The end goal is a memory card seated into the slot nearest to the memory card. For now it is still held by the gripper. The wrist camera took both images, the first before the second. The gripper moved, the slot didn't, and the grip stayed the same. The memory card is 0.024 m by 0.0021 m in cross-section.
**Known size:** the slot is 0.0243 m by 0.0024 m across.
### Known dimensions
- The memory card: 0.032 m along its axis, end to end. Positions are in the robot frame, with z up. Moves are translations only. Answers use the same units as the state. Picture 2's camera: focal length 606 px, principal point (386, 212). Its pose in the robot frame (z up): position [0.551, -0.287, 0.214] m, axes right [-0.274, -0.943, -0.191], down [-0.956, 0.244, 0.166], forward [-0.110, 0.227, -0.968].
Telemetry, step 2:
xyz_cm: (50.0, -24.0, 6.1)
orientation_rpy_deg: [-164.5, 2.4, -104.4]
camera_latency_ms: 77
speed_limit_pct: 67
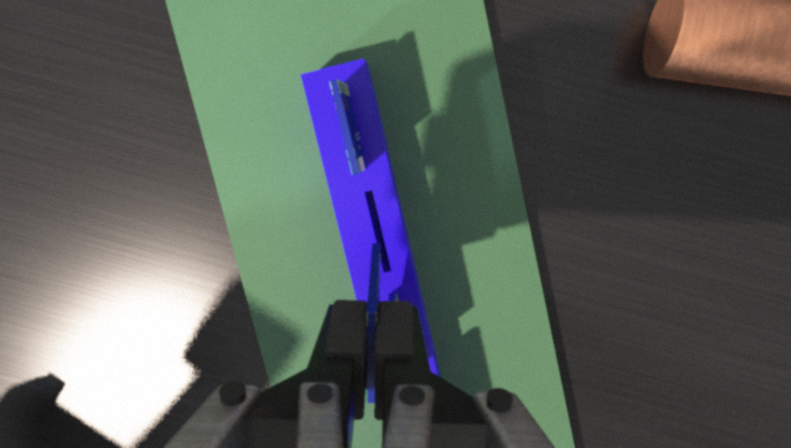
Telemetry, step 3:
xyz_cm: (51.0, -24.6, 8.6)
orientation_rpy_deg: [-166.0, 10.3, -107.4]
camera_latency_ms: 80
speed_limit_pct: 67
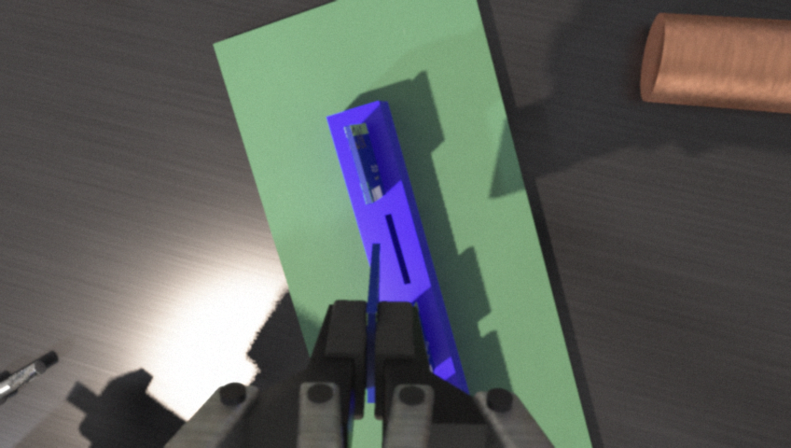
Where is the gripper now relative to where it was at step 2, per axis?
(1.0, -0.6, 2.5)

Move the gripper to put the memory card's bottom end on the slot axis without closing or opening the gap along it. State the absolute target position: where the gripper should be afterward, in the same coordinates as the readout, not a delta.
(51.0, -24.4, 8.6)
